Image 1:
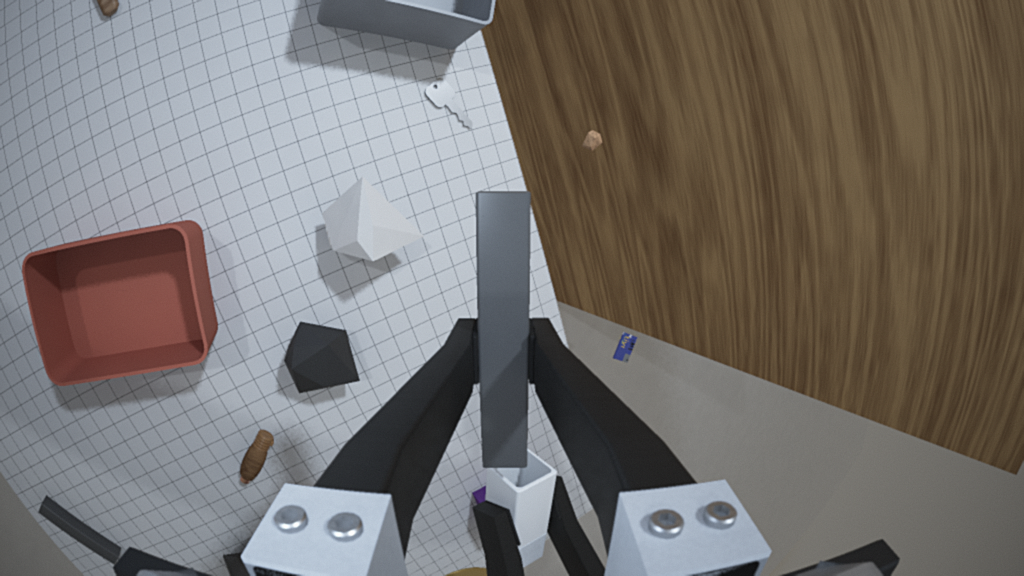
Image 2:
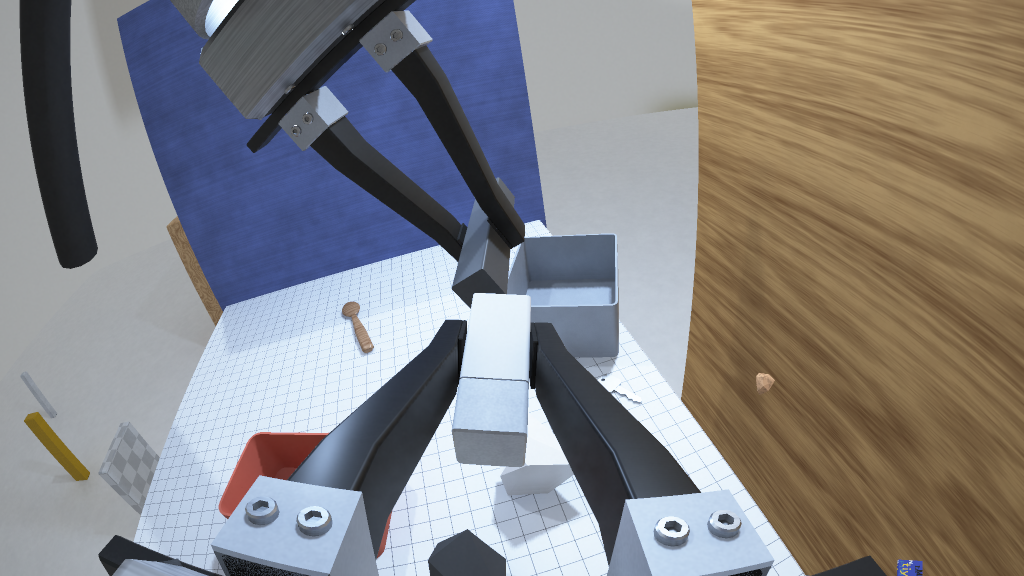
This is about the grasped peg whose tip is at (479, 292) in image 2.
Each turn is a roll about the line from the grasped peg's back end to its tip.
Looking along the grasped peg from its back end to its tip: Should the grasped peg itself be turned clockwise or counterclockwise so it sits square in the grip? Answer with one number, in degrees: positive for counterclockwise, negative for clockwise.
0
